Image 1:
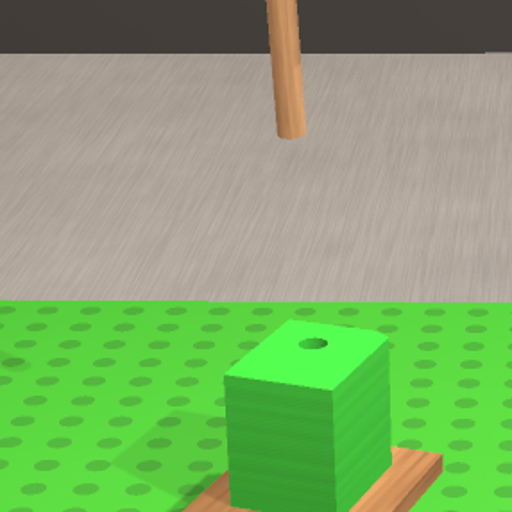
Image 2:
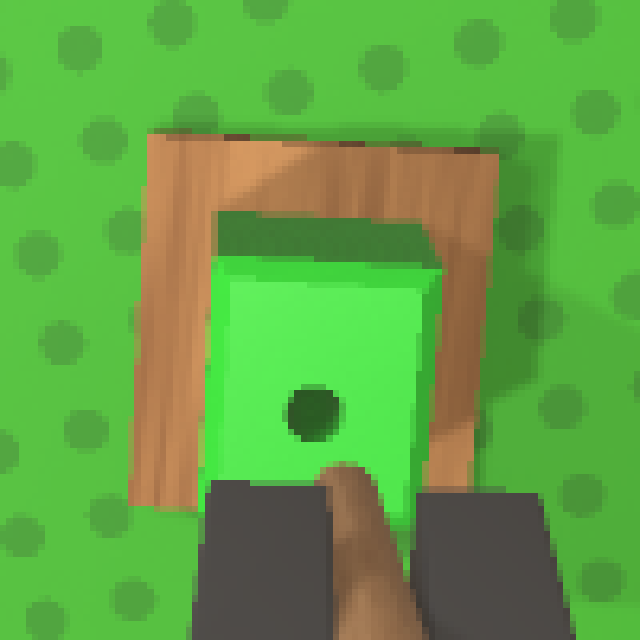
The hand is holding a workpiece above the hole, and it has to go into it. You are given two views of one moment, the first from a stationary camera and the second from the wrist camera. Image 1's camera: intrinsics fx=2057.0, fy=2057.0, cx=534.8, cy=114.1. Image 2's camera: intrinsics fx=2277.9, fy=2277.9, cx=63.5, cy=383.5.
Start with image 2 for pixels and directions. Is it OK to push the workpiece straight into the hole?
No. Swing the workpiece's rear end 6° toward the bottom of the picture, pivoting on its tip. Move the workpiece 1 mm to the left and 4 mm toward the bottom of the picture. Then push it straight in.
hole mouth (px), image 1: (313, 343)
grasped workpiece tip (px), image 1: (291, 133)
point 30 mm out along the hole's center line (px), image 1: (307, 192)
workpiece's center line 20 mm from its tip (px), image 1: (283, 29)
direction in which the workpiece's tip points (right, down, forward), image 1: [0.03, 0.93, 0.38]
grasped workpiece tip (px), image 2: (344, 495)
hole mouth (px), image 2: (314, 414)
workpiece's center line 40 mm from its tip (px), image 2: (373, 617)
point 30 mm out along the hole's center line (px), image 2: (326, 503)
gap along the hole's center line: 43 mm
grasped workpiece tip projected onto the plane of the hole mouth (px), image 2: (323, 370)
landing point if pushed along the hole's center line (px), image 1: (300, 351)

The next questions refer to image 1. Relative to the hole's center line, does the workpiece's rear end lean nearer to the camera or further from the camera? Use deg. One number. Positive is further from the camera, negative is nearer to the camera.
-5

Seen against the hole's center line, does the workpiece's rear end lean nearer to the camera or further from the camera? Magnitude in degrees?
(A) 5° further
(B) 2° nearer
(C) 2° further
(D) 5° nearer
D
